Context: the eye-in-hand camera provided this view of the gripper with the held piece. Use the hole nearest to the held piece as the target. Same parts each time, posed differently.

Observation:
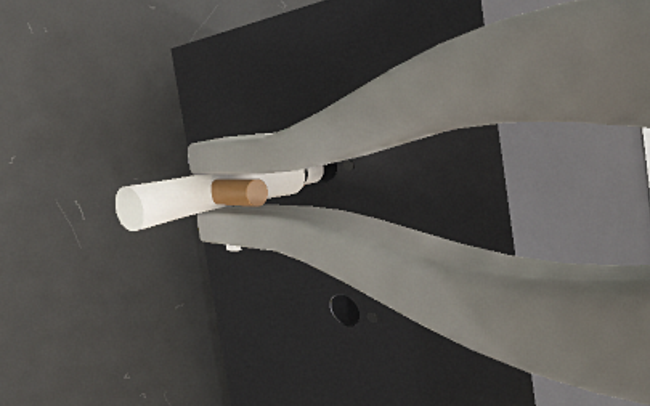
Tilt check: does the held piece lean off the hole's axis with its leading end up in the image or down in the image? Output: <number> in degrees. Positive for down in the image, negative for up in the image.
1.4
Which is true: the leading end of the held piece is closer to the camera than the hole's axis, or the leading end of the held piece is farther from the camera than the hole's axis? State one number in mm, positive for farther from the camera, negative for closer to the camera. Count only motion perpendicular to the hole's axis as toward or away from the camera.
0.1
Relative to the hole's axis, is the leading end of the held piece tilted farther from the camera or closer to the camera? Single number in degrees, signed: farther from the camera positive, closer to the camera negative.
3.0
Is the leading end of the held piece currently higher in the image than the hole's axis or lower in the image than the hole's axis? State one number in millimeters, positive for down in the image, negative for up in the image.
0.0

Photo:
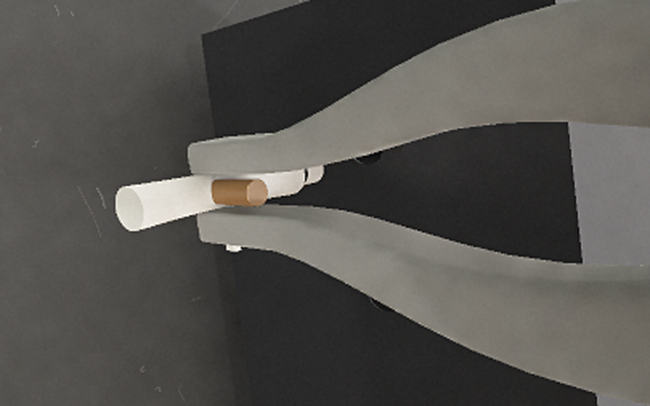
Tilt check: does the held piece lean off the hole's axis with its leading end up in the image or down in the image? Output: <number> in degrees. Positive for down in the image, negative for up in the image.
0.0
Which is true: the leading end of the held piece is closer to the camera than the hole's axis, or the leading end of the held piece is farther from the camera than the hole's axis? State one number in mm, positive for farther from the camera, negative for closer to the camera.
4.1
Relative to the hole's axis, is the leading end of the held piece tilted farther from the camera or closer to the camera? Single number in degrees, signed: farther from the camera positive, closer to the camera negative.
0.0
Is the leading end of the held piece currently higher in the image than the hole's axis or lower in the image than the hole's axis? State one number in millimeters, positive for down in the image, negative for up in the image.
1.6

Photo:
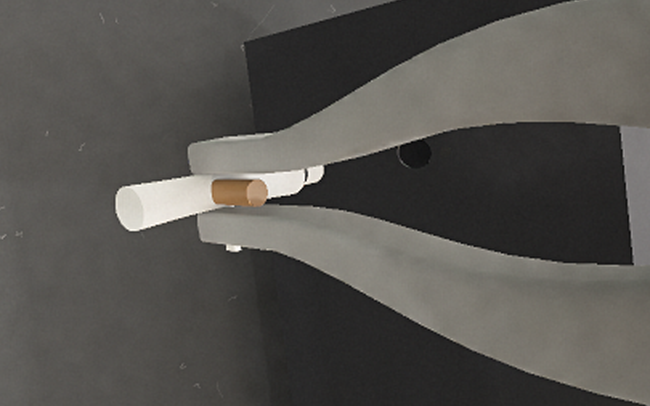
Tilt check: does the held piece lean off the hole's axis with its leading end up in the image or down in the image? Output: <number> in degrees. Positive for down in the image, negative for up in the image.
0.0
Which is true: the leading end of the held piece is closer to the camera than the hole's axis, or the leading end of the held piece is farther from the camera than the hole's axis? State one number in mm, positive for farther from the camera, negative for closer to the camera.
3.0
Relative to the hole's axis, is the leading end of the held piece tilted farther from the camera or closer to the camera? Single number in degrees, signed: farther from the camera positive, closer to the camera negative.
0.0
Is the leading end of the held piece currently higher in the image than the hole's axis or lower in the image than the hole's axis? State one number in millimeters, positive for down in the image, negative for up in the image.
-1.4

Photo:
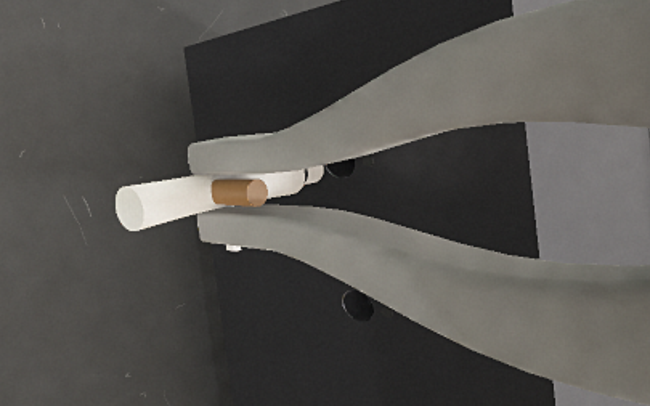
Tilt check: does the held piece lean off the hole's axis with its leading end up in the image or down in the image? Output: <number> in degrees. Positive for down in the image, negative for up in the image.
0.0
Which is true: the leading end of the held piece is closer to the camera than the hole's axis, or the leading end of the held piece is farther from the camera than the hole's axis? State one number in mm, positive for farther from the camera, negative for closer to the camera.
0.0
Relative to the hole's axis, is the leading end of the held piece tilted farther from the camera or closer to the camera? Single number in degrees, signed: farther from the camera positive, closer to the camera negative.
0.0
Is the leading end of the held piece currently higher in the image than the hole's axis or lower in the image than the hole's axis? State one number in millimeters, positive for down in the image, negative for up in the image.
0.1

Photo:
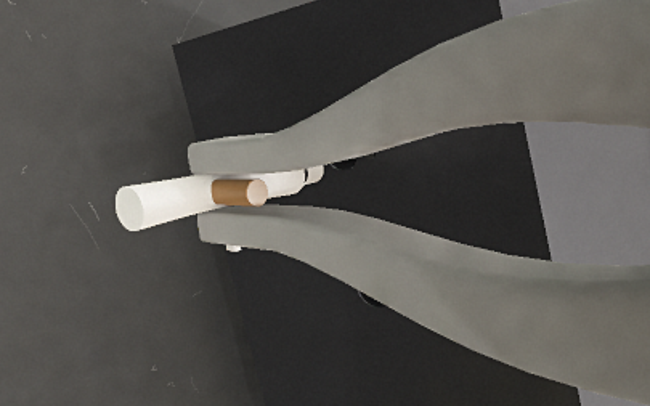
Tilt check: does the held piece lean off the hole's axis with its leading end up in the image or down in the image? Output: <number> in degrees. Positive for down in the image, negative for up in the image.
7.5
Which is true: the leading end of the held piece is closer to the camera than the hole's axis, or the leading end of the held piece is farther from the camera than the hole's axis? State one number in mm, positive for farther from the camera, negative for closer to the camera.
-0.3
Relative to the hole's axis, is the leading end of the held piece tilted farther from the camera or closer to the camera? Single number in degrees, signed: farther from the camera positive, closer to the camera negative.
2.7
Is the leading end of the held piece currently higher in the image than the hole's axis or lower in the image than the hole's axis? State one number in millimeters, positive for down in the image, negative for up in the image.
0.2

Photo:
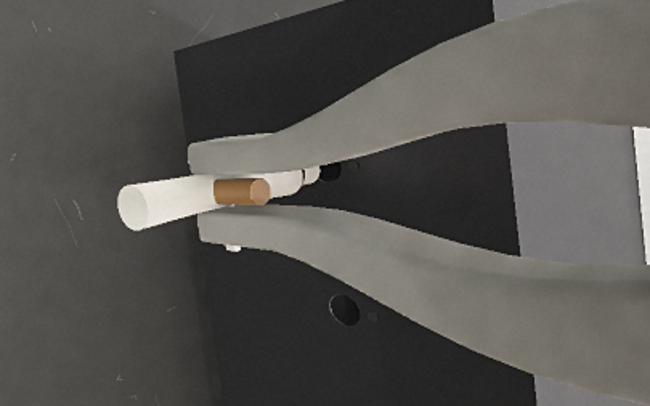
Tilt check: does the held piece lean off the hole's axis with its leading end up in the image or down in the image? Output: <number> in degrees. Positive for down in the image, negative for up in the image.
0.1
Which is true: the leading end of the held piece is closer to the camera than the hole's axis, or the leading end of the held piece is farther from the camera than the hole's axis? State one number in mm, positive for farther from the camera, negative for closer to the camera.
-0.2
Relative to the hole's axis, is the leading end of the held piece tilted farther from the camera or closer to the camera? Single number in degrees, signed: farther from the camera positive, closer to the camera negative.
2.6
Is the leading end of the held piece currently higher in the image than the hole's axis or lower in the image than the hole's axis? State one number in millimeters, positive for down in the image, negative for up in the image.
-0.2

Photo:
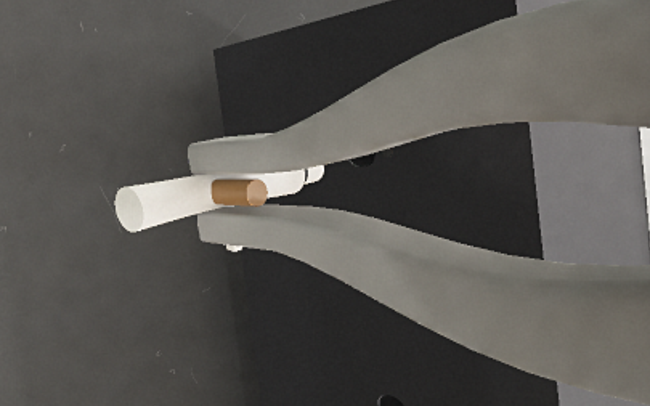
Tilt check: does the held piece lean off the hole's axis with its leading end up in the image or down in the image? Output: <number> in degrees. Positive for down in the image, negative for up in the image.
-0.3
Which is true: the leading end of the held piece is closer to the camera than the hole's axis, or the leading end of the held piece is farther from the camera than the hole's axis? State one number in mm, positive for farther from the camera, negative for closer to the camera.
-8.9
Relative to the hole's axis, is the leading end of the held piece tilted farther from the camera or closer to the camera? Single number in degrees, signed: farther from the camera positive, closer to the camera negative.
-0.3

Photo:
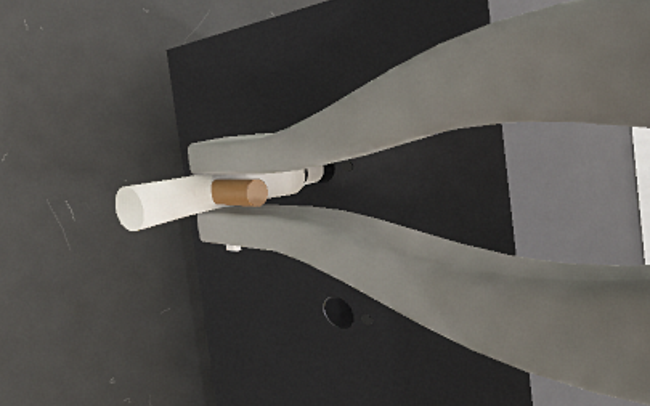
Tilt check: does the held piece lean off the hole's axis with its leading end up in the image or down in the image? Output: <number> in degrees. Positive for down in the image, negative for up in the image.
0.0
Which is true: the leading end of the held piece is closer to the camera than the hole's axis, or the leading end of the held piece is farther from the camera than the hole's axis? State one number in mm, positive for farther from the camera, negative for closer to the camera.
0.0
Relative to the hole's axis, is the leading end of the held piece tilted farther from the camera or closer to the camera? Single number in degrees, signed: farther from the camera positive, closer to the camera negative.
0.0
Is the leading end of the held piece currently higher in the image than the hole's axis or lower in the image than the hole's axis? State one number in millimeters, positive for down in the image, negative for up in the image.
0.0
